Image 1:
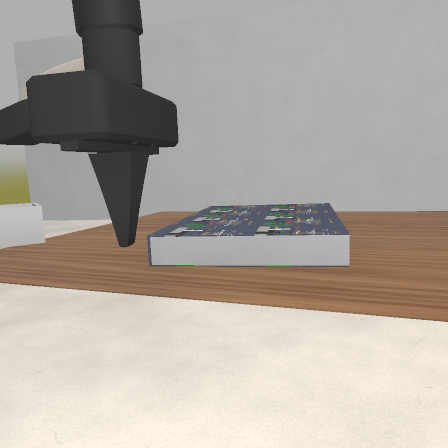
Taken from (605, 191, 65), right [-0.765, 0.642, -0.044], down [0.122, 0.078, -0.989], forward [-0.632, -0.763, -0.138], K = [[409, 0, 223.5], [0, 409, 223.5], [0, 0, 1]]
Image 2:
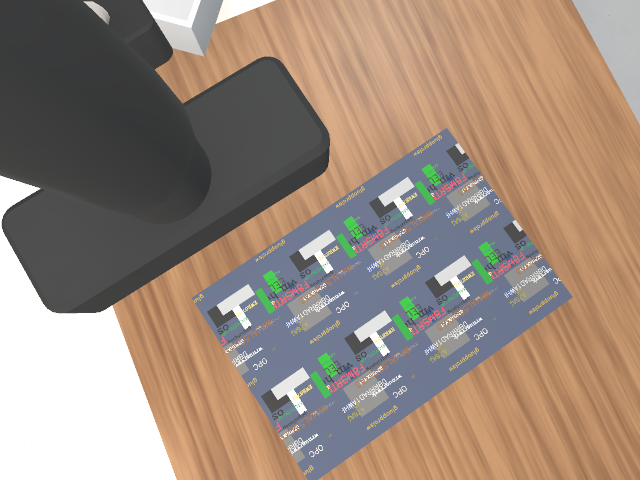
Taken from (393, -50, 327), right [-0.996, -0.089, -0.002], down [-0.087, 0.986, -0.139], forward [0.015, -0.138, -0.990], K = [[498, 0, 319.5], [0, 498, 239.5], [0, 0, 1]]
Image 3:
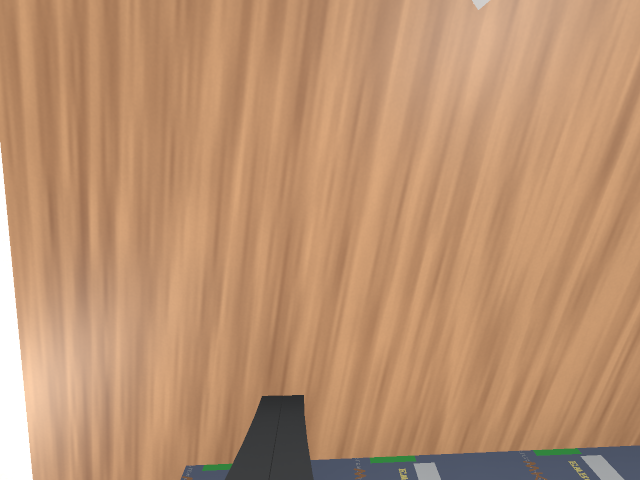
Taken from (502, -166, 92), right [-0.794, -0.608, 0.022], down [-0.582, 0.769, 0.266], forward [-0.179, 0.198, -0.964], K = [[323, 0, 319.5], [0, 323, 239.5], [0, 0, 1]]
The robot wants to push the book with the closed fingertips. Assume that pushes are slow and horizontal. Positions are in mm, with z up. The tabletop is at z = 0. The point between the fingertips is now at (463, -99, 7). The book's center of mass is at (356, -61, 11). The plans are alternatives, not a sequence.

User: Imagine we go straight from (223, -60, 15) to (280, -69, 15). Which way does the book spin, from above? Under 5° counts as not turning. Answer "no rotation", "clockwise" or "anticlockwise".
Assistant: anticlockwise

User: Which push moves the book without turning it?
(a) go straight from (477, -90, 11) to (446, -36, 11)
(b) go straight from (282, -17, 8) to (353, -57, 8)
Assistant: (b)

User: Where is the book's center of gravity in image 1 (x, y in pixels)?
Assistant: (259, 227)

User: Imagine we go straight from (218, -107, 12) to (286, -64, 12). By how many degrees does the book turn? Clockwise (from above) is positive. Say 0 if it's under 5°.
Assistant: 8

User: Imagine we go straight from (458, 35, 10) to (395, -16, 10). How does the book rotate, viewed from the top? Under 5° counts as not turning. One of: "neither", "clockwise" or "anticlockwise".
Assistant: neither

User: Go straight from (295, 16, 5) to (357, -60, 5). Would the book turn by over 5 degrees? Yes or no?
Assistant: No

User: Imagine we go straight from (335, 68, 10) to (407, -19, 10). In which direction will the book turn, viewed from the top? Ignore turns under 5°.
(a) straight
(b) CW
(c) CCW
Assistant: b

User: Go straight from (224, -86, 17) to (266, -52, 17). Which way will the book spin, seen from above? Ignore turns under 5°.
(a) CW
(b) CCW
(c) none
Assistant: a

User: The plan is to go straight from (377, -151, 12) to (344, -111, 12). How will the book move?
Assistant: It slides, and turns clockwise by about 15° (seen from above).

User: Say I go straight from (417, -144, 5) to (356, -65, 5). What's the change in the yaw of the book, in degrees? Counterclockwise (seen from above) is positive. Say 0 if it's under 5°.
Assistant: 0

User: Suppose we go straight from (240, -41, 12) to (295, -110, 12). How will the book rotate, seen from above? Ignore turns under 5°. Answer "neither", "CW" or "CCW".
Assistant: CCW

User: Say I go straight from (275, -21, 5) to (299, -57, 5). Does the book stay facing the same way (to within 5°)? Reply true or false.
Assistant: false

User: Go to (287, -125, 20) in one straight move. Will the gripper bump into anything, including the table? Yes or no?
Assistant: Yes

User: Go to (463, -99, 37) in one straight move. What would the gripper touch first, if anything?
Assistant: Nothing

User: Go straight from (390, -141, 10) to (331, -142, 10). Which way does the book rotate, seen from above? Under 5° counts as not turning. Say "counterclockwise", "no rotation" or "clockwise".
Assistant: clockwise

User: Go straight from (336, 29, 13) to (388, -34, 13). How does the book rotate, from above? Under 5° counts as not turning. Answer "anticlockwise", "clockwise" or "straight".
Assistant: clockwise
